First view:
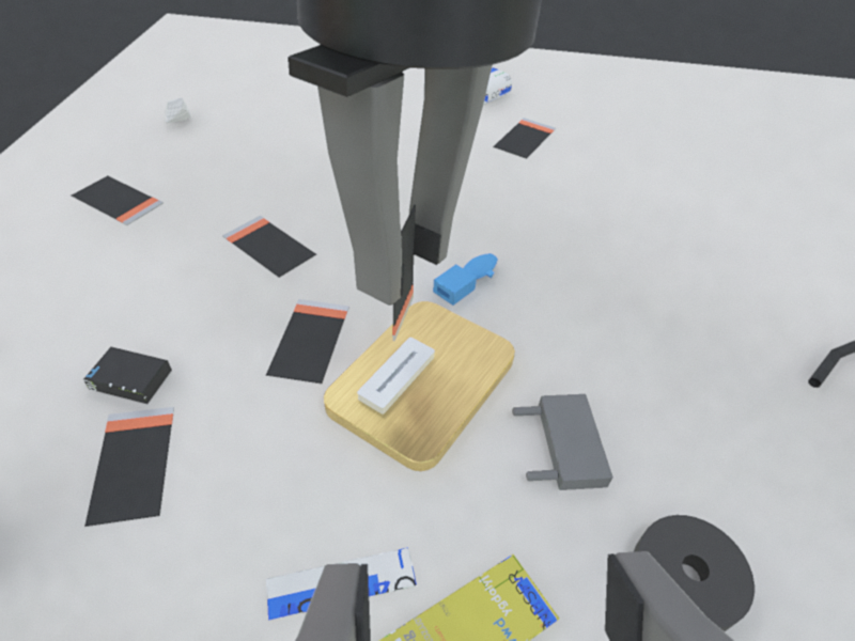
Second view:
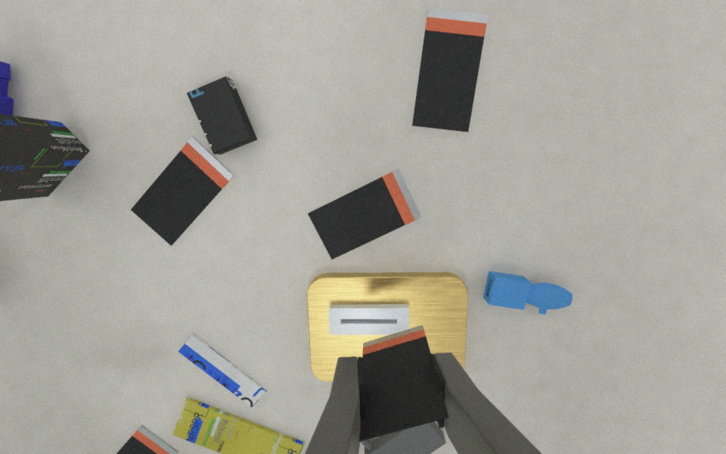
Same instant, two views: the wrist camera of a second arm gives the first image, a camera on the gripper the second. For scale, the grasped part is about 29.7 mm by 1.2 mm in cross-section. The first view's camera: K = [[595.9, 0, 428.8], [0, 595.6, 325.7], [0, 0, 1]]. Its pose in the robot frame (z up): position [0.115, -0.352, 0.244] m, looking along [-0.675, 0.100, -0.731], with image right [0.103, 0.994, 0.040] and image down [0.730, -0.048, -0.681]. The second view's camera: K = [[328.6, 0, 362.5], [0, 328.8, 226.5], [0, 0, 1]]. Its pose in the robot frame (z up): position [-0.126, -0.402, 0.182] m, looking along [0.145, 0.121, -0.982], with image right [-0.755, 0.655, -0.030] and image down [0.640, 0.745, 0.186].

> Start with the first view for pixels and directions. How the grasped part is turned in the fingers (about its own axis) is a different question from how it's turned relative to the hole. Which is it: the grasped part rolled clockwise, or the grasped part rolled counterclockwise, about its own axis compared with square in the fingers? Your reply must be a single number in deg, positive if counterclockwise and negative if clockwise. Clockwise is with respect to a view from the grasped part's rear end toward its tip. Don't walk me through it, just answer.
19
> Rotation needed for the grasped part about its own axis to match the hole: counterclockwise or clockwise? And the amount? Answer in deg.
Clockwise, 19°
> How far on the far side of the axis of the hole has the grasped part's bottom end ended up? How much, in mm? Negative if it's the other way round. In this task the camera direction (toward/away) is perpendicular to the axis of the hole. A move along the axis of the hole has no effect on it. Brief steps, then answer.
The first view: tip at [403, 318], hole at [397, 370]
The second view: tip at [393, 334], hole at [368, 321]
Let g be the gap along the axis, d the offset away from the first view's camera, and s the offset to the right in the first view
s ≈ 2.7 mm
In the first view it looks 24.8 mm out along the axis: 0.62 g + 0.78 d - 0.01 s = 24.8
In the second view it looks 5.8 mm out along the axis: 0.45 g - 0.55 d + 0.7 s = 5.8
Solving: g = 24.1 mm, d = 12.6 mm
So: 12.6
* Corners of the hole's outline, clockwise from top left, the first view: [413, 350], [417, 352], [380, 392], [376, 390]
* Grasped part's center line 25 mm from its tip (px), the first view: [403, 280]
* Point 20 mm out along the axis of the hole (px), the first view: [397, 344]
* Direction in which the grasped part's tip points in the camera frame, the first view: [-0.04, 0.67, 0.74]
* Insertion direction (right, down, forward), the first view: [-0.04, 0.68, 0.73]
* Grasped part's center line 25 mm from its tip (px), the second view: [396, 367]
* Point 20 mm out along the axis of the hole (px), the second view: [368, 340]
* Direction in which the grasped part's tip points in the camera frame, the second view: [0.04, -0.20, 0.98]
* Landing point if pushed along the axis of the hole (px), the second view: [390, 312]
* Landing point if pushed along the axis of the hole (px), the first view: [402, 351]
